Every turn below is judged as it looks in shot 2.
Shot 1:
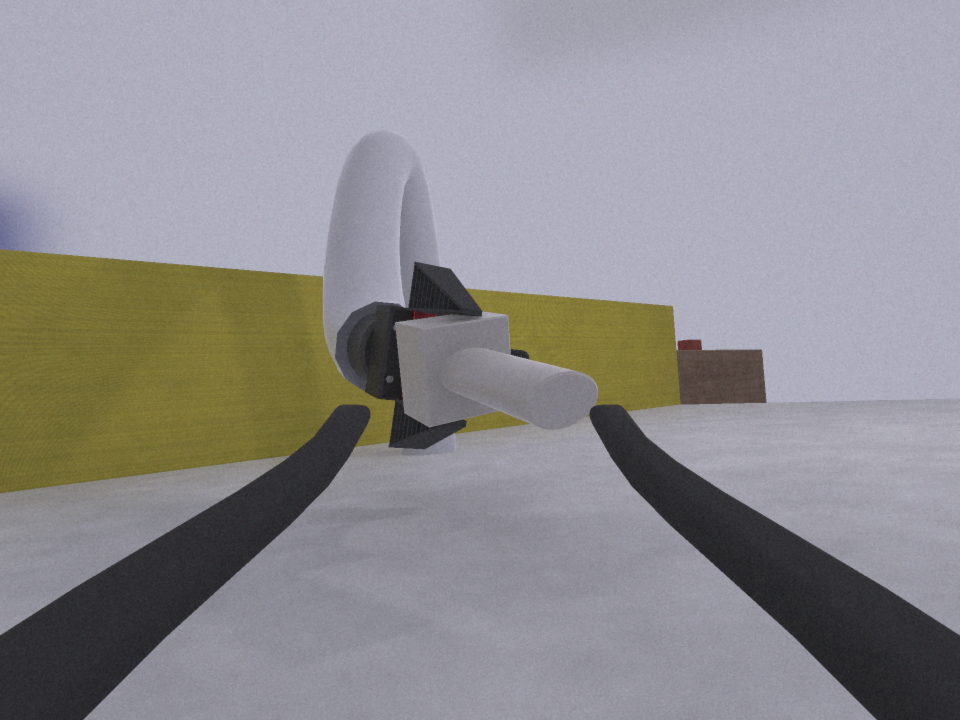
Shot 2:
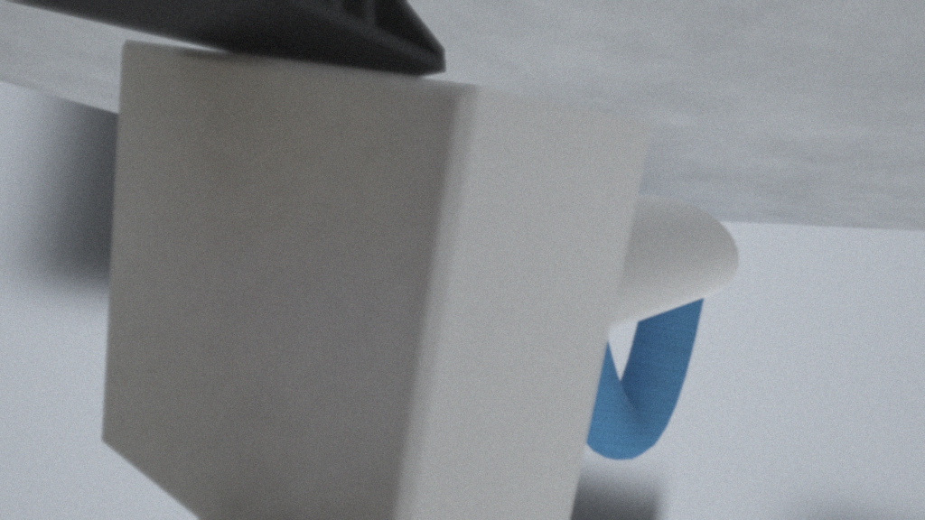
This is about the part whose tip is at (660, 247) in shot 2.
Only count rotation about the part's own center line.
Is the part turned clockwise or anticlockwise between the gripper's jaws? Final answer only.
Clockwise

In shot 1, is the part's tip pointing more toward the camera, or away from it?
Toward
